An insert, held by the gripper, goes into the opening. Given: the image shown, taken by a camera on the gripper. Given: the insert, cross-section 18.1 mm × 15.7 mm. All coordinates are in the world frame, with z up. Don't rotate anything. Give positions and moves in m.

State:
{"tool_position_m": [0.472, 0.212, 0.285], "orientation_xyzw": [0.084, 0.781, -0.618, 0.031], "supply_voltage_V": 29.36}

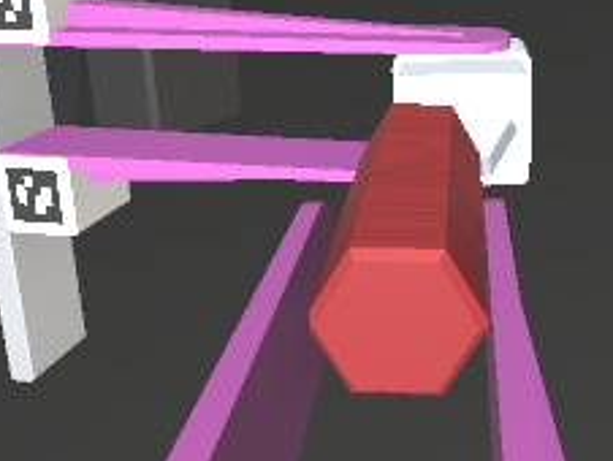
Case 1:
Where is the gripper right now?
[0.472, 0.212, 0.285]
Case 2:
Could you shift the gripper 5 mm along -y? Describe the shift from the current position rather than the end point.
[0.000, -0.005, 0.000]
